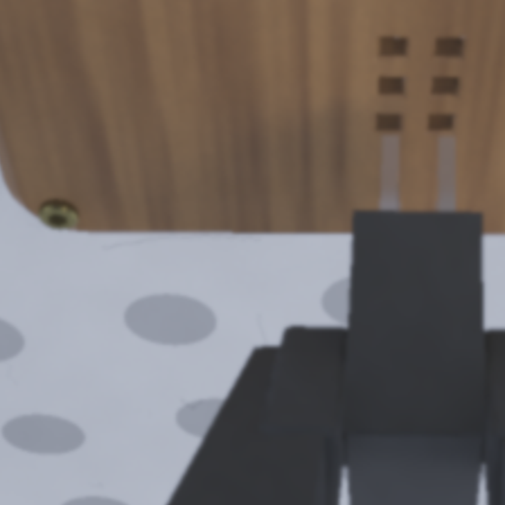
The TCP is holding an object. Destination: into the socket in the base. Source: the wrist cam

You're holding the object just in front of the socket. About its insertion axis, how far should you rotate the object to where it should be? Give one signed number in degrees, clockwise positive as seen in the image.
+3°

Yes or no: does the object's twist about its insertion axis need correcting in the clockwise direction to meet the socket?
Yes

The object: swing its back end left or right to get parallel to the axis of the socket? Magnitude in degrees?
3° right

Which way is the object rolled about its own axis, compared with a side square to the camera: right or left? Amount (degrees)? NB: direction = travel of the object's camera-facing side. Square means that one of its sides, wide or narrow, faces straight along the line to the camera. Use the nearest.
0°

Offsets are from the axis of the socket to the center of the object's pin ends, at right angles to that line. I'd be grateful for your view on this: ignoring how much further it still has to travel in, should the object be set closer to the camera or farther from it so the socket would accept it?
closer

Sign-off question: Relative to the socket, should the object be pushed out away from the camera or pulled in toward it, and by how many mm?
In toward the camera, 5 mm

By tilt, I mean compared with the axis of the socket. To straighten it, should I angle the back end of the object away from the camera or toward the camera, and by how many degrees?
Toward the camera, 3 degrees

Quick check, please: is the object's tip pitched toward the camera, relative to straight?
Yes
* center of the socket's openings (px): [417, 88]
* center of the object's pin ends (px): [418, 174]
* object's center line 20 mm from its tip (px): [415, 359]
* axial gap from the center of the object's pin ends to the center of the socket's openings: 7 mm
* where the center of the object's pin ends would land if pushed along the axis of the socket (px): [415, 120]
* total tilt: 4°
